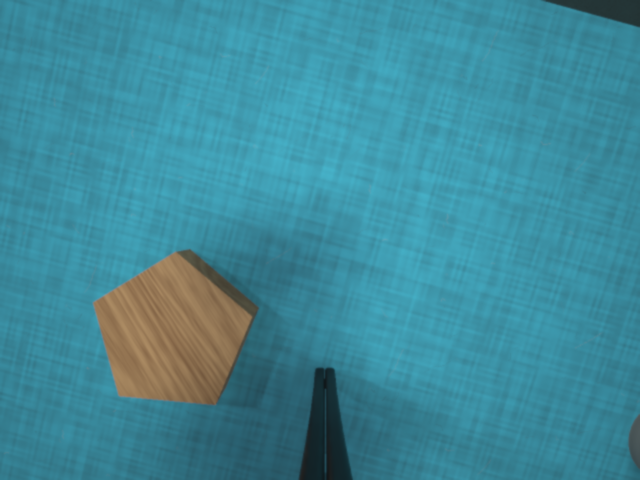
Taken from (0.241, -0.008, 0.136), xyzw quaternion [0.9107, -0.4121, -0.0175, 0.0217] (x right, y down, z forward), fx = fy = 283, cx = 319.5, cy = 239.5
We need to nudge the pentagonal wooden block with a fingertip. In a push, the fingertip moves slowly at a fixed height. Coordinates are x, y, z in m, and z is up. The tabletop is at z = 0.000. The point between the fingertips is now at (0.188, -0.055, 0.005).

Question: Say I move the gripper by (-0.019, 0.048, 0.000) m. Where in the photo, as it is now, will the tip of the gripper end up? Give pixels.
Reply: (222, 338)

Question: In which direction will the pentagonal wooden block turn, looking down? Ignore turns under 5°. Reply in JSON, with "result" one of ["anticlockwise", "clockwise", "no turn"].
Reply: {"result": "no turn"}

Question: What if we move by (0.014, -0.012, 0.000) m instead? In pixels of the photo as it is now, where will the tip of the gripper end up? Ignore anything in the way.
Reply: (362, 370)
